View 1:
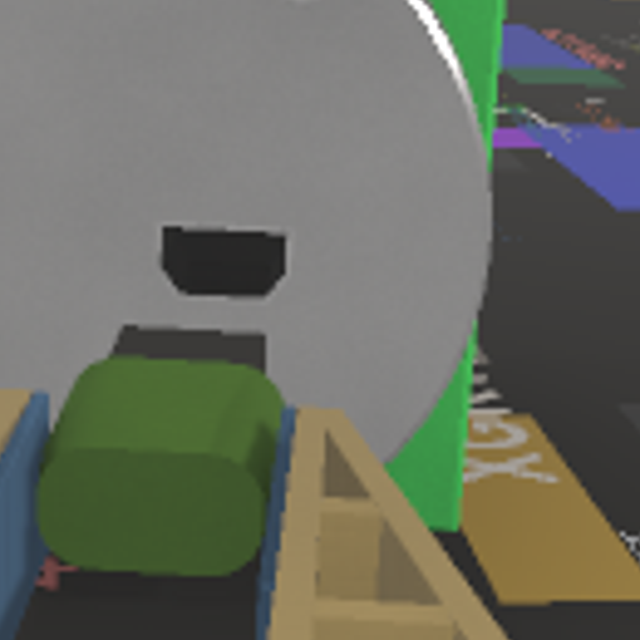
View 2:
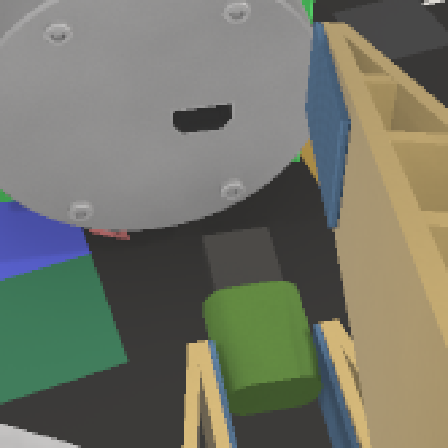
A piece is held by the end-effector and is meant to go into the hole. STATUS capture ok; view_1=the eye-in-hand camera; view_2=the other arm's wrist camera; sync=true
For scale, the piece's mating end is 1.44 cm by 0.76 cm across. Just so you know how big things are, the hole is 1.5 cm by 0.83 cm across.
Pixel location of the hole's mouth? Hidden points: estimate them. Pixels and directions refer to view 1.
[223, 263]
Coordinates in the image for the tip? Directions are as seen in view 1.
[193, 364]
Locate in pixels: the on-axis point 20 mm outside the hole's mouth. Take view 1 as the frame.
[209, 312]
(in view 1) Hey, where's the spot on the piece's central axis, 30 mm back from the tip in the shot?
[159, 479]
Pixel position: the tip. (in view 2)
[234, 241]
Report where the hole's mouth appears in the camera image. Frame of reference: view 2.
[202, 119]
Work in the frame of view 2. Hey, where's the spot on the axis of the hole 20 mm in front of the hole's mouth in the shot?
[218, 179]
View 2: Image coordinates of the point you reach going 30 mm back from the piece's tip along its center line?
[266, 363]
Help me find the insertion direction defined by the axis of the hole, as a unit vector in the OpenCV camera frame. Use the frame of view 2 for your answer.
[-0.16, -0.62, 0.77]
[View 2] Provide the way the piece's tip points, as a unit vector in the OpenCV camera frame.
[-0.16, -0.62, 0.76]
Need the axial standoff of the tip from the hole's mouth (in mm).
38.2 mm
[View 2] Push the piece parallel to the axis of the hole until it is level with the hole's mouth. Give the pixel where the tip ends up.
[202, 119]
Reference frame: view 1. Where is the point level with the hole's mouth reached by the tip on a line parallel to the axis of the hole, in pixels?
[223, 262]
